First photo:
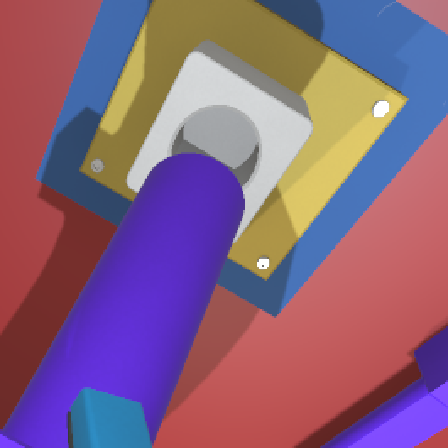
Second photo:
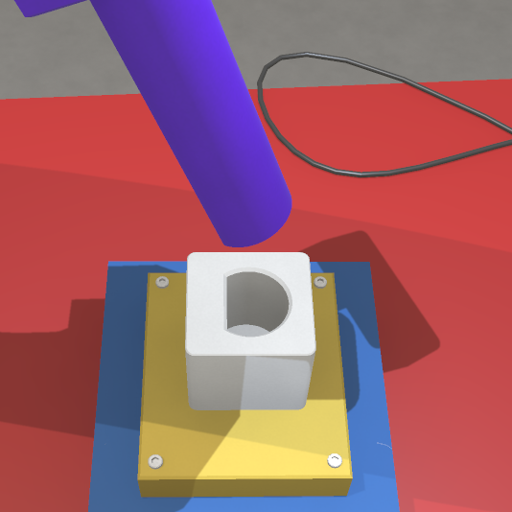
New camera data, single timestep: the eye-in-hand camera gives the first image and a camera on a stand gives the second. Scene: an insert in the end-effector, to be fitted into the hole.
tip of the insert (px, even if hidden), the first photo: (193, 199)
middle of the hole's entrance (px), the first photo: (213, 157)
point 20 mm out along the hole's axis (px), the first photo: (207, 176)
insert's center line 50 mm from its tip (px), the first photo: (118, 357)
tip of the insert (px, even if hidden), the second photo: (250, 214)
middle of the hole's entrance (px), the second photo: (249, 301)
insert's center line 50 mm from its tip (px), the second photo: (180, 69)
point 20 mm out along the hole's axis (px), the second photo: (251, 260)
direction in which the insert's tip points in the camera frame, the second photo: [0.32, 0.49, 0.81]
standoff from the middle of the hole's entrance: 38.3 mm
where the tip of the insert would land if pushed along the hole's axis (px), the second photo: (246, 297)
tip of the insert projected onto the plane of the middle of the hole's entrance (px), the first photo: (207, 158)
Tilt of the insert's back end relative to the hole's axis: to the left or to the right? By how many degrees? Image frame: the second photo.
left, 20°
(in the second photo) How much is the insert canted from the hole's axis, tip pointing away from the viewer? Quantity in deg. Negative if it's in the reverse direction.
1
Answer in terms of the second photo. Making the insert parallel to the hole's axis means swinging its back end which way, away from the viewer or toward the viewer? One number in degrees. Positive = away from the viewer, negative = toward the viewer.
1
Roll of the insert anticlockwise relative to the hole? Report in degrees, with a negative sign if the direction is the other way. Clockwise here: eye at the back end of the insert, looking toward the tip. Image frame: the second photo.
-1
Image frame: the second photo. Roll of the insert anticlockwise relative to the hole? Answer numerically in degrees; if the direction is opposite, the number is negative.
-1
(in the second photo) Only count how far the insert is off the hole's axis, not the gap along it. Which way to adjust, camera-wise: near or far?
Near.
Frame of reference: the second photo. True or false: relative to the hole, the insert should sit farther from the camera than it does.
False
